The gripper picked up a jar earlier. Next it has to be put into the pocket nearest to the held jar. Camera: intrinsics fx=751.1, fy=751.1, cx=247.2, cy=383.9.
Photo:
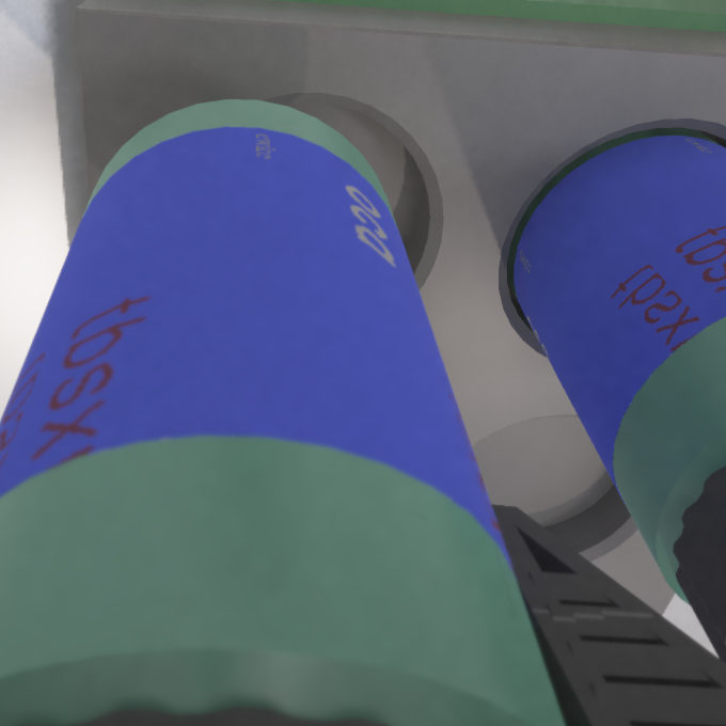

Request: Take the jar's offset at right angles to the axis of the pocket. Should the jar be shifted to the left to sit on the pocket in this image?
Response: No
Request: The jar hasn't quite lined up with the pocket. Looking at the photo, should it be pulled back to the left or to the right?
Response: It should be pulled back to the right.
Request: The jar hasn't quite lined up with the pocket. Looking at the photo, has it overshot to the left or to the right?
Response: It has overshot to the left.
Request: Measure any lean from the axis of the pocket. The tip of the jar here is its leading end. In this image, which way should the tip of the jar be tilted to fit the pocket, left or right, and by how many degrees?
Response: Right, 2 degrees
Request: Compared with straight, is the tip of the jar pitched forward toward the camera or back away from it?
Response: The tip is pitched forward toward the camera.
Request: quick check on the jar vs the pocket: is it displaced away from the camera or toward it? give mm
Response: toward the camera, 9.9 mm
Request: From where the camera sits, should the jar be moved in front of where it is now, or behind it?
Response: behind
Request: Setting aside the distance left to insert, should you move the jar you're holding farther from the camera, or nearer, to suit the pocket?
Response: Farther
